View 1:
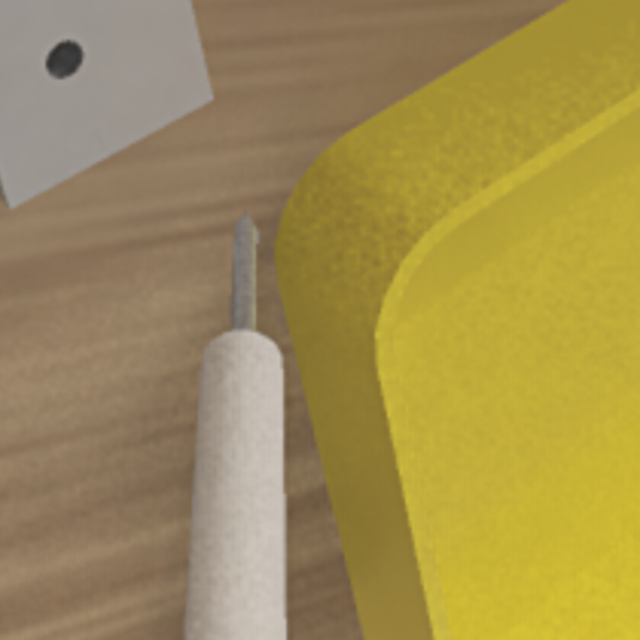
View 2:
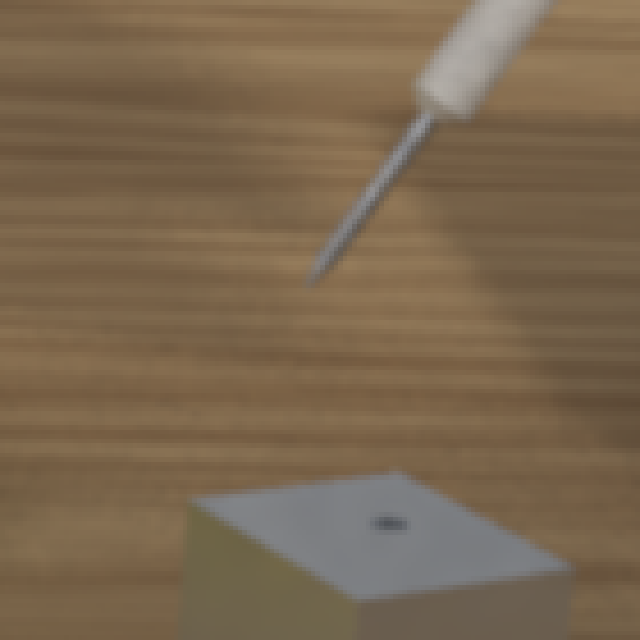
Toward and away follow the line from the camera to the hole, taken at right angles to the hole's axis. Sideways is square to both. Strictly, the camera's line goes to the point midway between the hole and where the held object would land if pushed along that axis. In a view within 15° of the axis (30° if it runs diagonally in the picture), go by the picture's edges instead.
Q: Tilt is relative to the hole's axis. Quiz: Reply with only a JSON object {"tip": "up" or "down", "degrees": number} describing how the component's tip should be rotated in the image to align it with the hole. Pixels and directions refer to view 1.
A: {"tip": "down", "degrees": 25}
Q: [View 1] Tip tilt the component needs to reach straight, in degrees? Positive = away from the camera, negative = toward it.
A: -24°
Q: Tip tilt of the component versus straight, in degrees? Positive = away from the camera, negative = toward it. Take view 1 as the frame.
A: +24°
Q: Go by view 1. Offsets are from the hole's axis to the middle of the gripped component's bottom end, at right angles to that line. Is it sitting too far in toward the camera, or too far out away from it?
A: Too far out away from it
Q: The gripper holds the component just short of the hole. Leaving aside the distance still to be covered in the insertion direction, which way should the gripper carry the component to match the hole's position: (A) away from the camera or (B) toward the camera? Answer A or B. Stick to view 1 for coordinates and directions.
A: B
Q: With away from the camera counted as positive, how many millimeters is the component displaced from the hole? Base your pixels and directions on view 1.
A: 11 mm
